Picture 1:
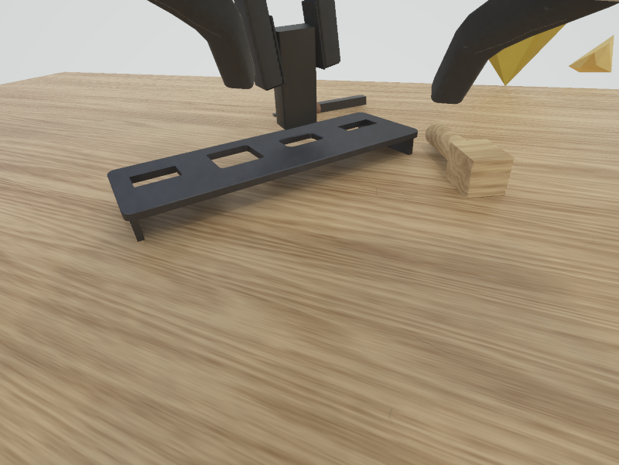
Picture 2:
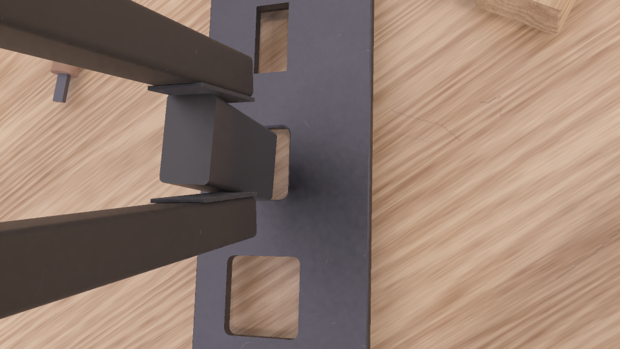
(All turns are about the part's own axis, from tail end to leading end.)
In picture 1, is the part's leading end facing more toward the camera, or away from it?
Away
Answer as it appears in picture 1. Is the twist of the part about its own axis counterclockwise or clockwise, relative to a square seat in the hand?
Clockwise
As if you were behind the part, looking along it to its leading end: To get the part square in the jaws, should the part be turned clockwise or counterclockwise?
Counterclockwise
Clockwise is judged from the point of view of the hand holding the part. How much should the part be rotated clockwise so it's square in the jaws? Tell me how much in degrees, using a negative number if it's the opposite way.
-4
